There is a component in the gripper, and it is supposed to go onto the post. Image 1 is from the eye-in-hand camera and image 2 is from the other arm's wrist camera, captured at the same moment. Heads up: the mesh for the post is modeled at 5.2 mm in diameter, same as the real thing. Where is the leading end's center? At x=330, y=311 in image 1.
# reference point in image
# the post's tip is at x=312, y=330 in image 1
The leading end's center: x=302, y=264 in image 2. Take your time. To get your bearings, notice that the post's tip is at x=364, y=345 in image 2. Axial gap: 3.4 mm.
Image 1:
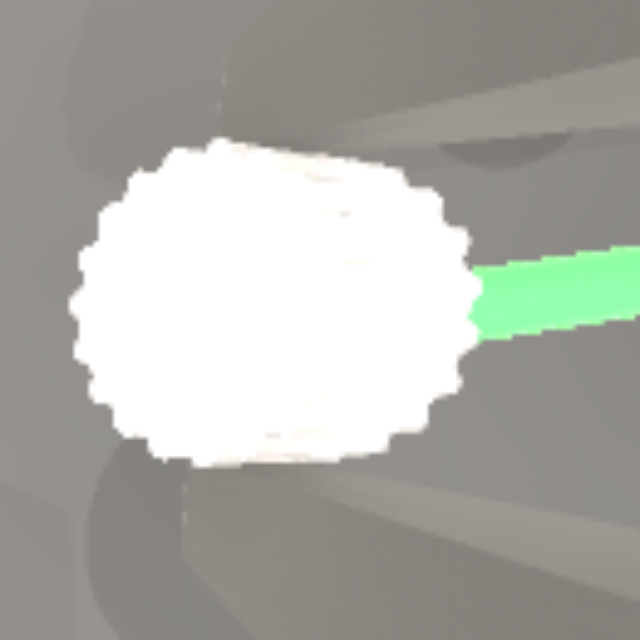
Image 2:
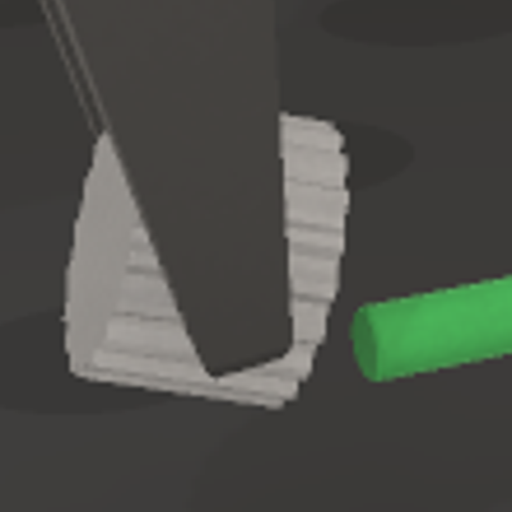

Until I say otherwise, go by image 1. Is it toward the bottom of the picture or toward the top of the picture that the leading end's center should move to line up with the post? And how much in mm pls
1.1 mm down
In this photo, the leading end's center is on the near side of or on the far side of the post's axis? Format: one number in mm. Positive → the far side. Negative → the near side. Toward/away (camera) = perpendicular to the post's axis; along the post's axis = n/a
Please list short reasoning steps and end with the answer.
Image 1: leading end at x=330, y=311, post at x=312, y=330
Image 2: leading end at x=302, y=264, post at x=364, y=345
Let g be the gap along the axis, d the offset away from image 1's camera, and s the offset downward in image 1
s ≈ -1.1 mm
In image 1 it looks -1.2 mm out along the axis: 0.77 g + 0.64 d = -1.2
In image 2 it looks -6.2 mm across the axis (down is positive): 0.97 d + 0.23 s = -6.2
Solving: g = 3.5 mm, d = -6.1 mm
=> -6.1
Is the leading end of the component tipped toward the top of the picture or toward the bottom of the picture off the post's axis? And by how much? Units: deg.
6 degrees down
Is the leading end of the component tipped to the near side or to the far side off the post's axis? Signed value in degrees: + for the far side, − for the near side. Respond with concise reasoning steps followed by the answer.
If it were straight, the component would be seen about 50° from end-on
It's seen about 32° from end-on
Its back end leans 50 - 32 = 18° to the near side, so its leading end points to the far side
=> 18
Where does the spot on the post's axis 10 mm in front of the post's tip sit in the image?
x=189, y=348
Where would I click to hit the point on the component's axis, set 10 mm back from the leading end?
x=237, y=306
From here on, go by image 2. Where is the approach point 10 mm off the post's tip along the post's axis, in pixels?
x=224, y=373
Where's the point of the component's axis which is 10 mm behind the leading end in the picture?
x=158, y=239
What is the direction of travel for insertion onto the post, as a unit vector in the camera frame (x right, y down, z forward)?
[0.88, -0.12, 0.45]
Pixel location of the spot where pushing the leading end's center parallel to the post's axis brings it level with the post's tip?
x=349, y=254
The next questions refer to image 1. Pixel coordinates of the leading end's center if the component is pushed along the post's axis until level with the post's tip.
x=374, y=304
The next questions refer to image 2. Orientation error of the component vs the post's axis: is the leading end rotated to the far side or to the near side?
near side
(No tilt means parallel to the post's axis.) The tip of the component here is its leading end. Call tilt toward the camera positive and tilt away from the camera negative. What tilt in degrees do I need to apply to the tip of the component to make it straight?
-2°
